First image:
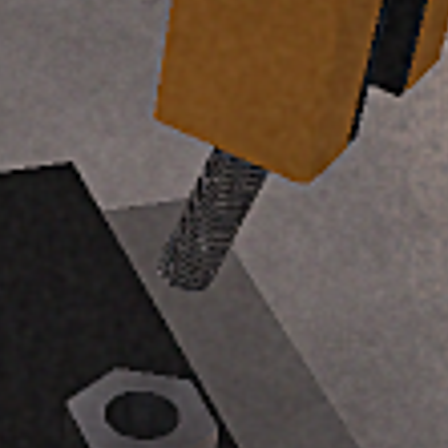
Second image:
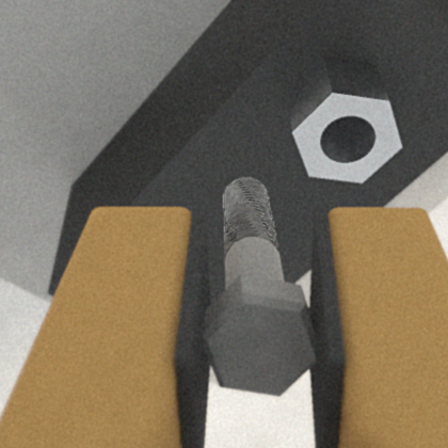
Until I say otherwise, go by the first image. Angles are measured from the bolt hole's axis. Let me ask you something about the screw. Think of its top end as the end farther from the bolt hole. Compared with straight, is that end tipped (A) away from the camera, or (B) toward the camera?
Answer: B
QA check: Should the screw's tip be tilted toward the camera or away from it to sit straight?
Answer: The tip should be tilted 7.9° toward the camera.
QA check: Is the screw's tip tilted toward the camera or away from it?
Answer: The tip is tilted 7.9° away from the camera.
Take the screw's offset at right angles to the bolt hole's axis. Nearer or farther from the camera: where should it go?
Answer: nearer
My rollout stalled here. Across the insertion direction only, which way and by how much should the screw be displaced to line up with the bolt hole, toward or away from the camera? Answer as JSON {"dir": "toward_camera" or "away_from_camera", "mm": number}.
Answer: {"dir": "toward_camera", "mm": 14.2}
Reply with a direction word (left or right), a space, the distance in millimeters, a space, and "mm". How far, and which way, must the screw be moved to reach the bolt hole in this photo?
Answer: left 2.9 mm
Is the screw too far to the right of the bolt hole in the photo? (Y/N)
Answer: Y
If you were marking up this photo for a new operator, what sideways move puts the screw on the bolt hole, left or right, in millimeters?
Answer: Left, 2.9 mm
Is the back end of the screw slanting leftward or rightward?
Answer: It slants rightward.
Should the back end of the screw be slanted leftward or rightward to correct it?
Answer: It should be slanted leftward.
